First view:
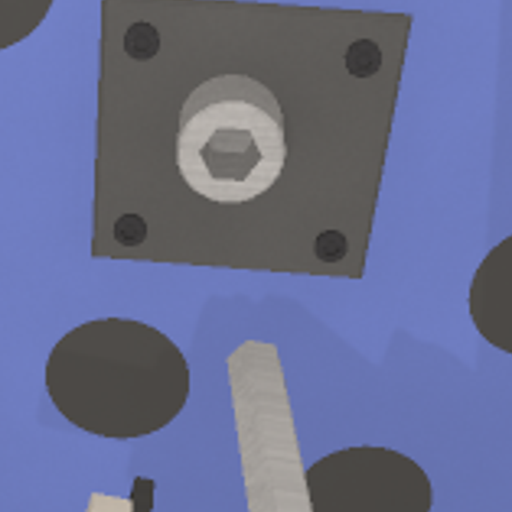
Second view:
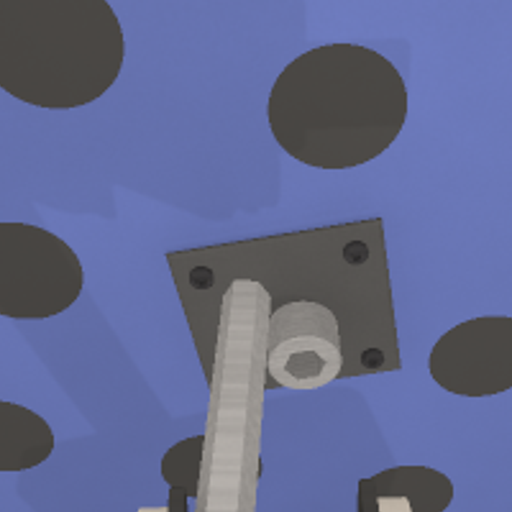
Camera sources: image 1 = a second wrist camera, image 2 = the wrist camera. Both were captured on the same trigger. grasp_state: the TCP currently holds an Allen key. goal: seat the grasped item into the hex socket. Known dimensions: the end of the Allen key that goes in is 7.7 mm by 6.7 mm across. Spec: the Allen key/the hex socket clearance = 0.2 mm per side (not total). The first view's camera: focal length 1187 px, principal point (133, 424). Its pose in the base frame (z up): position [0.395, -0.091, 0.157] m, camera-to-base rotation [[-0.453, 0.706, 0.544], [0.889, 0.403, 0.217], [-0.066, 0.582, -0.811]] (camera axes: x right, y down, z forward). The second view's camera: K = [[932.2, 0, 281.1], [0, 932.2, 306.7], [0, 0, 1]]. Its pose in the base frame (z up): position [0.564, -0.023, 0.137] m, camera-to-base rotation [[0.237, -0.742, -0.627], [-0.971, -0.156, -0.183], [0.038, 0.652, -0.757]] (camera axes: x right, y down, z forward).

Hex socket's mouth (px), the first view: (230, 154)
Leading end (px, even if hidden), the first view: (254, 361)
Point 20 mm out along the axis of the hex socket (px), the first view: (230, 223)
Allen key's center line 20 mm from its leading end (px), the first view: (269, 449)
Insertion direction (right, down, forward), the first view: [0.07, -0.58, 0.81]
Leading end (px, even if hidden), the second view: (247, 294)
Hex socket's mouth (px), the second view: (304, 365)
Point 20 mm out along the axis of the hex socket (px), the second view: (311, 446)
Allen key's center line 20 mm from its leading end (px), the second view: (237, 384)
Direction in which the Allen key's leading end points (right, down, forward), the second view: [0.04, -0.66, 0.75]
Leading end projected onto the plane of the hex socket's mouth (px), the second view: (246, 263)
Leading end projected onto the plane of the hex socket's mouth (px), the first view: (253, 329)
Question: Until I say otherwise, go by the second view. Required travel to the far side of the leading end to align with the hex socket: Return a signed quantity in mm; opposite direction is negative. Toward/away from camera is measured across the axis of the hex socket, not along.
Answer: 25
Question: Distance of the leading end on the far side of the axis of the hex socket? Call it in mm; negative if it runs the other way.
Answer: -25
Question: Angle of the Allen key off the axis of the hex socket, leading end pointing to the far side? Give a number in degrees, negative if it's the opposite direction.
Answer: -0.8
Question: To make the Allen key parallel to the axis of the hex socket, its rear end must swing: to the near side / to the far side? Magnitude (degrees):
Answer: 0.8° to the near side
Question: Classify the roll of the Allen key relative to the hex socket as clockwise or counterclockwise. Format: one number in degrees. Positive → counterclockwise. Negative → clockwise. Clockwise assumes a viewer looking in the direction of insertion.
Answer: -9.0
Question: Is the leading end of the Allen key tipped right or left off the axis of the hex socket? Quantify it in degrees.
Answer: 4.5° right
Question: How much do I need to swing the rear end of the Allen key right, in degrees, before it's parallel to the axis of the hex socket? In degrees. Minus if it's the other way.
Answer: 4.5
